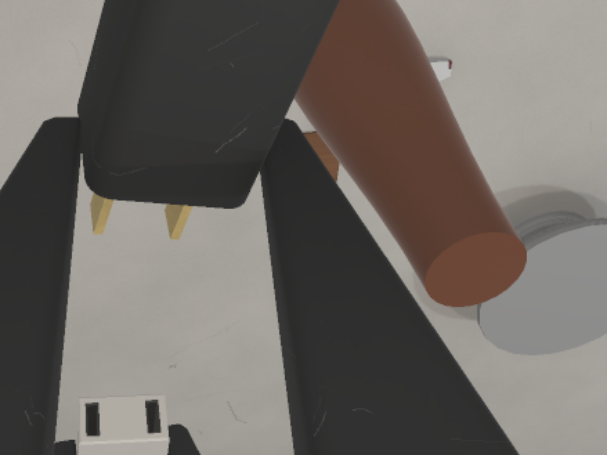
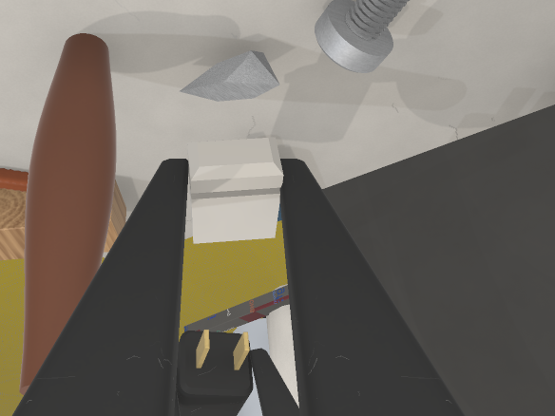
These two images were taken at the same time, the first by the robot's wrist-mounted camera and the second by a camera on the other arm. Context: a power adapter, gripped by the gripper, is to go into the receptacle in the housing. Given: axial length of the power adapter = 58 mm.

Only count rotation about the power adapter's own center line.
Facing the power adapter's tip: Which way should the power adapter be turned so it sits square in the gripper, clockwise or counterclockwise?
Counterclockwise

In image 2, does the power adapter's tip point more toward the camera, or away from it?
Toward

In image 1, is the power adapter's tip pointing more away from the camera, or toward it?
Away
